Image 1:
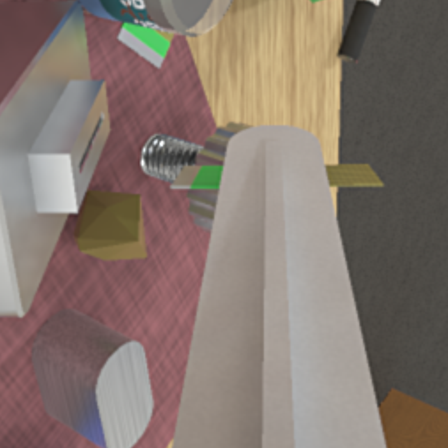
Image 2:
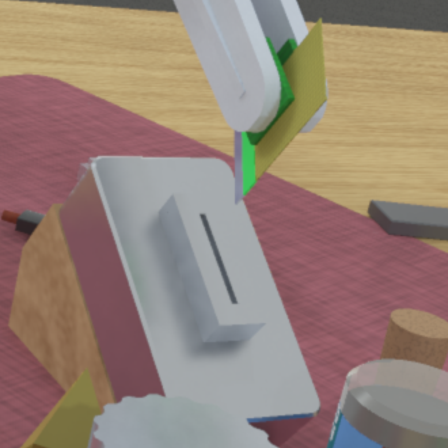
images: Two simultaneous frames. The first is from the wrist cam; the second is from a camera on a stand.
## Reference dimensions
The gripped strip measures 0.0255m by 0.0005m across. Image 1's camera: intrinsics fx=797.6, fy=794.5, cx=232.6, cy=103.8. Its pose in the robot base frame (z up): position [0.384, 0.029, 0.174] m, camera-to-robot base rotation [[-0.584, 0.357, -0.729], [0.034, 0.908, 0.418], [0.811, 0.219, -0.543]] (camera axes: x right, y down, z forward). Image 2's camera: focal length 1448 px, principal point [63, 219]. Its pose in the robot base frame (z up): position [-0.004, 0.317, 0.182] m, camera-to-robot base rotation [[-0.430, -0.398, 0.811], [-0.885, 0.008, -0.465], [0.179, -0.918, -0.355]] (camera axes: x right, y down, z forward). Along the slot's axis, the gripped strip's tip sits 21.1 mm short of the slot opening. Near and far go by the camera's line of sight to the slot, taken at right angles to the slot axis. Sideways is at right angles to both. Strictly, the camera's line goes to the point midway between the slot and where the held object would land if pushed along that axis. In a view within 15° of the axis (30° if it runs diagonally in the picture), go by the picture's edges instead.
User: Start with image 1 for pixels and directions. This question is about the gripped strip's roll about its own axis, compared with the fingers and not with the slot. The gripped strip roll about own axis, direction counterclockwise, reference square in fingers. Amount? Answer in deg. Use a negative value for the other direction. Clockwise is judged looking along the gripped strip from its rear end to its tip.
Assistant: -20

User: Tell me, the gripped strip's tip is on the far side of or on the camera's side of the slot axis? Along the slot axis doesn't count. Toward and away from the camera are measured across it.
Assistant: camera's side

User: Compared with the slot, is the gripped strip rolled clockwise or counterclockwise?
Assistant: clockwise

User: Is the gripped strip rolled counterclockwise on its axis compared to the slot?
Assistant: no

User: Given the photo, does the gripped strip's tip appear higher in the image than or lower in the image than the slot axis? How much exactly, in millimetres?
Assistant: lower, 8.2 mm

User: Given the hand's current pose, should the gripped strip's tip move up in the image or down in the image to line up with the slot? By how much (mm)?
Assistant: up, 8.2 mm
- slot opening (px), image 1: [92, 140]
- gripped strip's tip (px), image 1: [178, 176]
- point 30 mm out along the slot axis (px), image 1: [222, 139]
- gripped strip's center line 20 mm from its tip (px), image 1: [271, 175]
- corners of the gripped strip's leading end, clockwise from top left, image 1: [184, 166], [184, 168], [170, 188], [170, 185]
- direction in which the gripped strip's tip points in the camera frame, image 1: [-1.00, 0.02, 0.05]
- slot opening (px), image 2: [218, 257]
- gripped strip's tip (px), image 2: [235, 164]
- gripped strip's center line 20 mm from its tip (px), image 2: [275, 115]
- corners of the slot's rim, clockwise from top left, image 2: [199, 213], [205, 213], [238, 302], [232, 302]
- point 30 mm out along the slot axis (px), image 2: [277, 191]
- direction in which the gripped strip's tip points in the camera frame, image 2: [-0.39, 0.55, 0.74]
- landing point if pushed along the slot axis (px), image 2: [196, 211]
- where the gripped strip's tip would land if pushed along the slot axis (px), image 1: [80, 177]

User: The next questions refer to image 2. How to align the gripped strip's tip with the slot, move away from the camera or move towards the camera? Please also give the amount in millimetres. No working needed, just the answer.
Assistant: towards, 7.5 mm

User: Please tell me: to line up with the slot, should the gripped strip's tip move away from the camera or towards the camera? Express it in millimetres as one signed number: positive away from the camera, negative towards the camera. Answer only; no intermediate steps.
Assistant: -7.5
